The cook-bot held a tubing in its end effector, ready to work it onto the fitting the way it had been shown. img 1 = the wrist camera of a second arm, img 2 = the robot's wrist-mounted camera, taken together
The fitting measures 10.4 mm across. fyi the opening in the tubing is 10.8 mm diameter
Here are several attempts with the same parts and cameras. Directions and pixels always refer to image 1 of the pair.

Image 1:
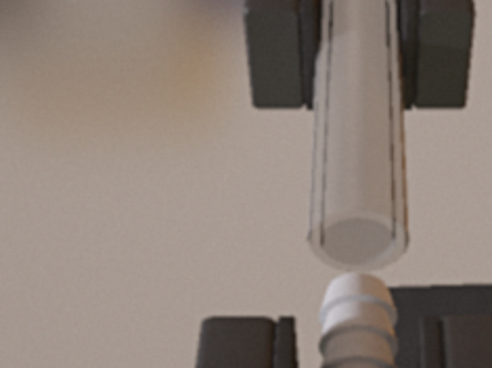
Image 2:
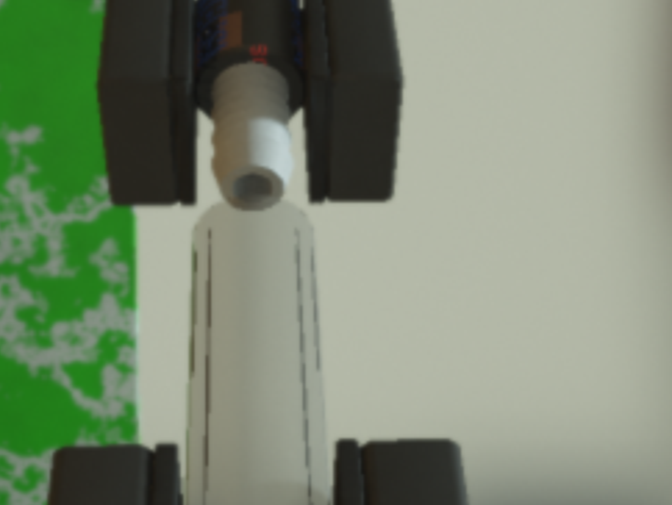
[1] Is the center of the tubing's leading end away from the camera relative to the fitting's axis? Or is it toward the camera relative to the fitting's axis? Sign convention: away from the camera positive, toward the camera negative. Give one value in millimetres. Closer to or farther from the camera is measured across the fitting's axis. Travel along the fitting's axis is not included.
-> -0.2
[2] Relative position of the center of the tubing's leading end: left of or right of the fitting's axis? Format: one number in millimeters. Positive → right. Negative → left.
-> 0.0
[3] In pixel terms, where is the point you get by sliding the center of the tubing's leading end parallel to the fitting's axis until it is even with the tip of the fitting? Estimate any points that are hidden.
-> (358, 290)

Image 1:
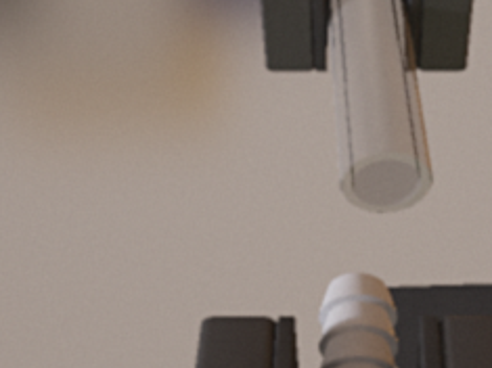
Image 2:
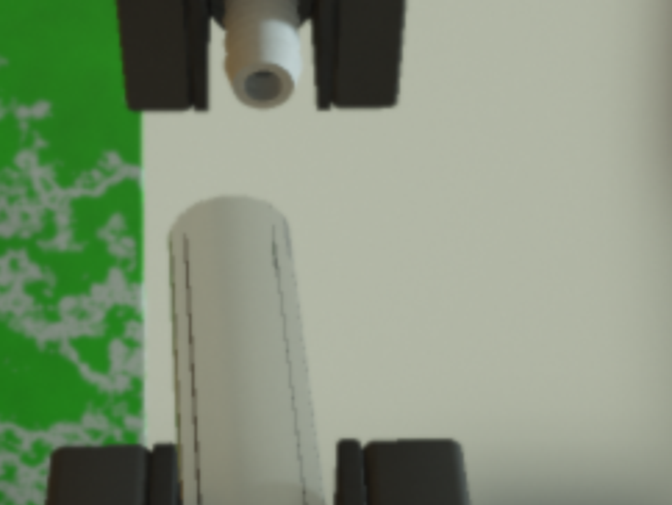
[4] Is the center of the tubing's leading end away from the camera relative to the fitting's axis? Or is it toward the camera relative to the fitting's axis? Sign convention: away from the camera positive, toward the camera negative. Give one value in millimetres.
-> +4.0
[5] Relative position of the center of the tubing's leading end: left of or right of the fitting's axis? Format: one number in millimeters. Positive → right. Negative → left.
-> +4.4
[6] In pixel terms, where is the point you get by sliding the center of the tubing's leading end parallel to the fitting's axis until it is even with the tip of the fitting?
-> (390, 307)

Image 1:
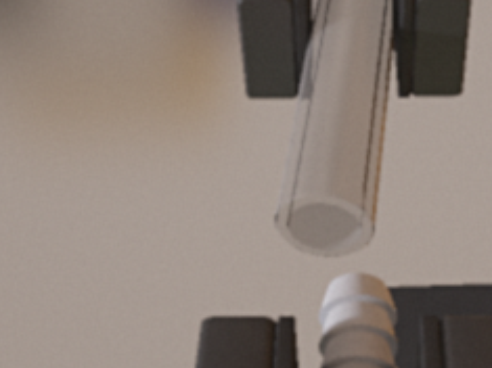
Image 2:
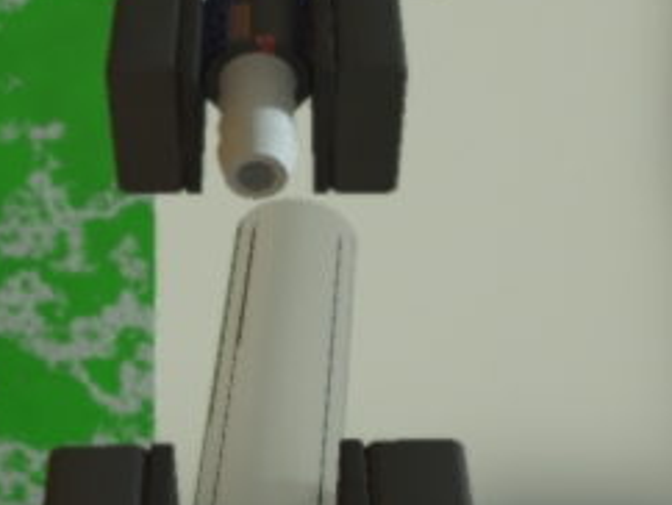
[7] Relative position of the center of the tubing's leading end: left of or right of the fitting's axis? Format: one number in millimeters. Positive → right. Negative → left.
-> -4.9
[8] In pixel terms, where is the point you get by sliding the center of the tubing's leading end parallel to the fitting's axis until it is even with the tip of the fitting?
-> (322, 290)

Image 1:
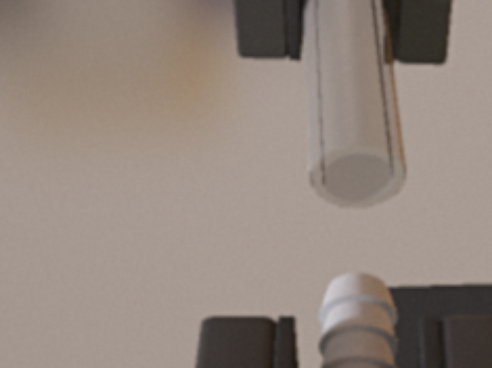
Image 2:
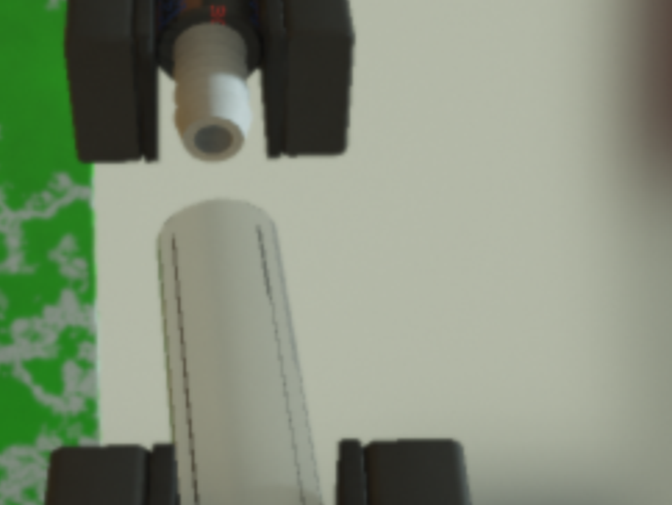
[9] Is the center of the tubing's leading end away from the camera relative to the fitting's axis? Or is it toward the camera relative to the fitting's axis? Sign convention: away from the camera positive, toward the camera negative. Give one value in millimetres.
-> -1.4
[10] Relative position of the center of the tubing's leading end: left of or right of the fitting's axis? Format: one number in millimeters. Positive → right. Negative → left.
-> 0.0
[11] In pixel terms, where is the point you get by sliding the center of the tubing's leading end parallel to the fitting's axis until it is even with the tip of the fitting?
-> (358, 284)

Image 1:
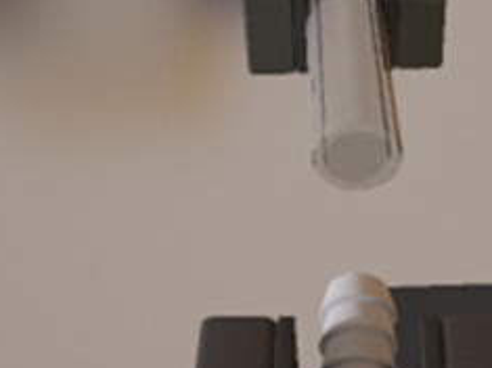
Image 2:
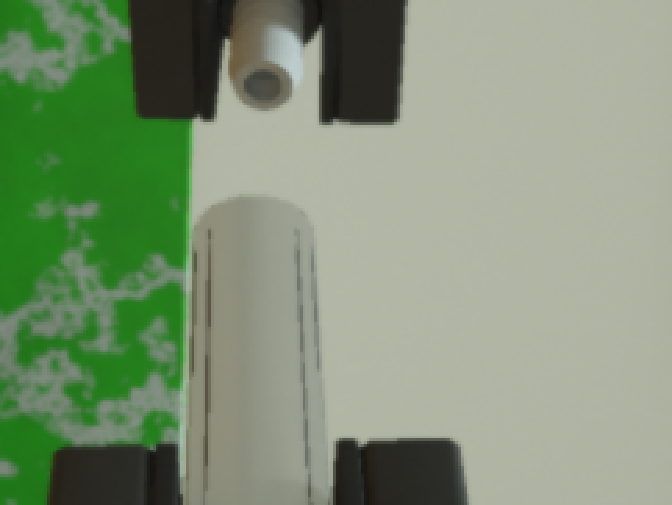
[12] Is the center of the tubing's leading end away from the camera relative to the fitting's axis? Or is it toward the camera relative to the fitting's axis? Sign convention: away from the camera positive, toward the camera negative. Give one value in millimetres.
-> +2.9
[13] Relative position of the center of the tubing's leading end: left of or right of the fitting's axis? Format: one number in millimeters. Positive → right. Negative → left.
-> 0.0
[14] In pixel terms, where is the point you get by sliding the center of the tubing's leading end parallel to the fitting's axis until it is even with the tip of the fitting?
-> (357, 303)

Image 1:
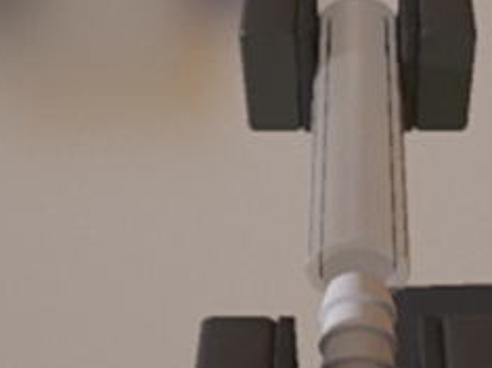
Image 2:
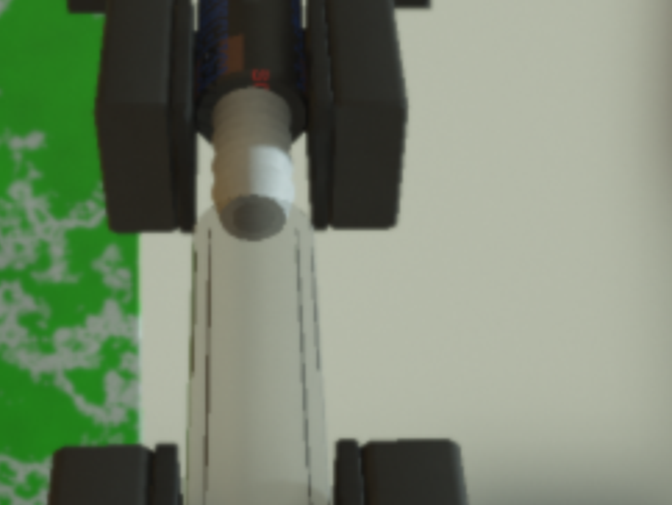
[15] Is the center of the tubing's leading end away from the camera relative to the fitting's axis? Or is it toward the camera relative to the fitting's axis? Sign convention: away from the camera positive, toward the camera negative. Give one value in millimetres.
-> 0.0
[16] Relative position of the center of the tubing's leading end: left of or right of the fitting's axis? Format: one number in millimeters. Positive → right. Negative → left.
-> 0.0
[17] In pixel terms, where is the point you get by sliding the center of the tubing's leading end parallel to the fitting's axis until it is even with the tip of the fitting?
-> (358, 290)
